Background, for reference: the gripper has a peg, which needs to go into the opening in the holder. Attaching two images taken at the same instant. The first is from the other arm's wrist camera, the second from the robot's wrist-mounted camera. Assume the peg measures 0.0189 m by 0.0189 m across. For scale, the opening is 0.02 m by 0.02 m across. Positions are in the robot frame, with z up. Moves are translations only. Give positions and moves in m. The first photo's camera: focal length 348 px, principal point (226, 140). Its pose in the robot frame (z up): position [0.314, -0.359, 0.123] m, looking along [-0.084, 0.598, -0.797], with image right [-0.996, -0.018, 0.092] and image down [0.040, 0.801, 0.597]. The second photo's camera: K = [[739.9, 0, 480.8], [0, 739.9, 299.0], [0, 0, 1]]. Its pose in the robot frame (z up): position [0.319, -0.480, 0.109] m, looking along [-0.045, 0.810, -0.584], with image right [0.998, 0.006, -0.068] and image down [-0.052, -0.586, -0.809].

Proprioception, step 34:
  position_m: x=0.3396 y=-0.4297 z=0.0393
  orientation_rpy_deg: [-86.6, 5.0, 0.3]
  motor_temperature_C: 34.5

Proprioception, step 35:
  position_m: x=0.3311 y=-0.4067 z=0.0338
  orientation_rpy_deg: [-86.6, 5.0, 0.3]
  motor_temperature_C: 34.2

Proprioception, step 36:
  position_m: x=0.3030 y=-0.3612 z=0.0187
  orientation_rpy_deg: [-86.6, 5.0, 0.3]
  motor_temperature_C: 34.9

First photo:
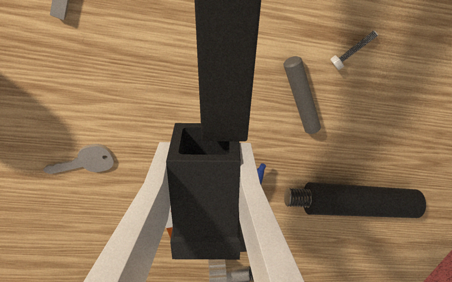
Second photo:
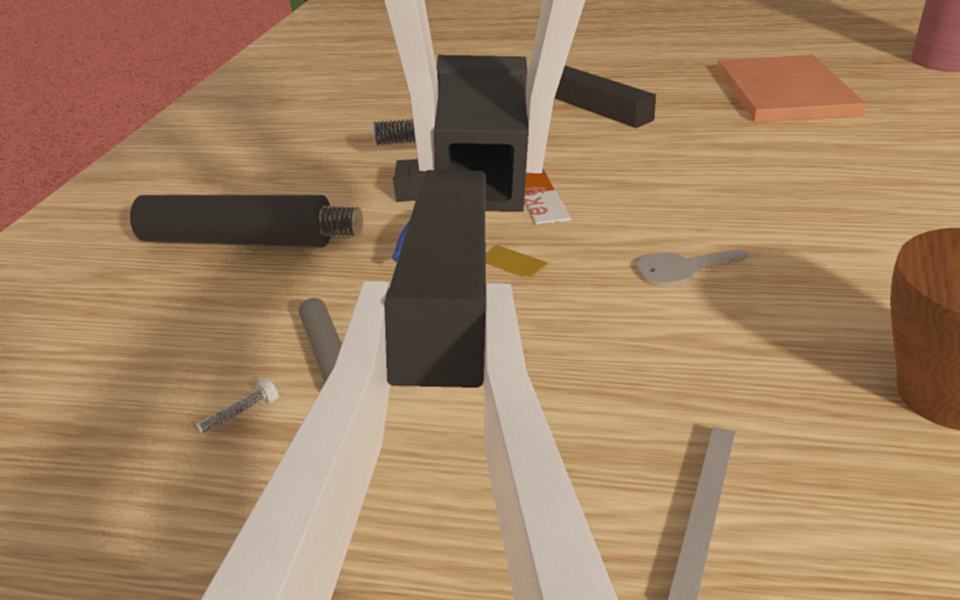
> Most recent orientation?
[-86.6, 5.0, 0.3]

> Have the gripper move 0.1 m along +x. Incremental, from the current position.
x=0.1000 y=0.0000 z=0.0000

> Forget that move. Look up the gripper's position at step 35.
x=0.3311 y=-0.4067 z=0.0338

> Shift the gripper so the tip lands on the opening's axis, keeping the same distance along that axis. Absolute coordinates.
x=0.3117 y=-0.3616 z=0.0262
